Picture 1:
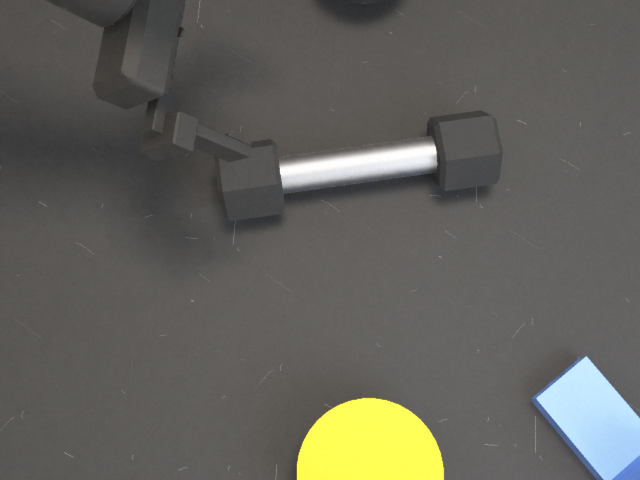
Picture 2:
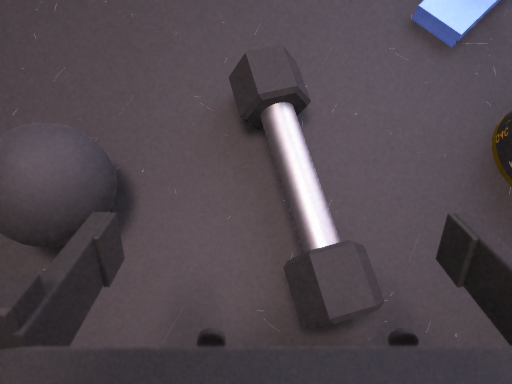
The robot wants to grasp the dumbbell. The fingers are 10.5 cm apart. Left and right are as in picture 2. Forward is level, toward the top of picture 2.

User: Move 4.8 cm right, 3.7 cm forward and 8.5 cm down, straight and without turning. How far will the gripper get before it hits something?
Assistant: All the way

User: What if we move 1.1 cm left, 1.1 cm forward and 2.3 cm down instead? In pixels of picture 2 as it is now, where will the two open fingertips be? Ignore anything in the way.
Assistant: [115, 220] and [379, 220]

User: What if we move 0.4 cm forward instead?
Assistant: [122, 224] and [438, 224]
